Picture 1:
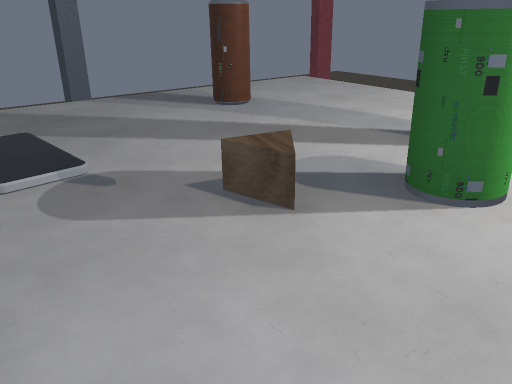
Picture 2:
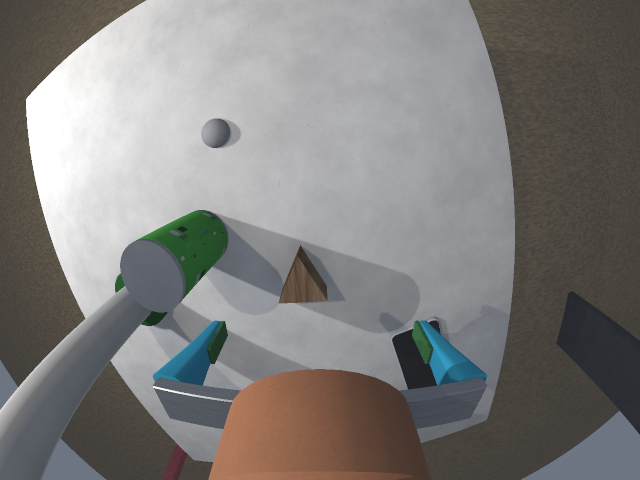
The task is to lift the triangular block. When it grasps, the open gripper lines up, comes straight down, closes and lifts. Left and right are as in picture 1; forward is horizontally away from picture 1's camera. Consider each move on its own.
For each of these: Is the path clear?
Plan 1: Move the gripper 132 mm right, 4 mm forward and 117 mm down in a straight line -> No
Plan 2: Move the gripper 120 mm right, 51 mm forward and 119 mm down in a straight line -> No
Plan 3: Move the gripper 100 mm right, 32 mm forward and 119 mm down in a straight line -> No
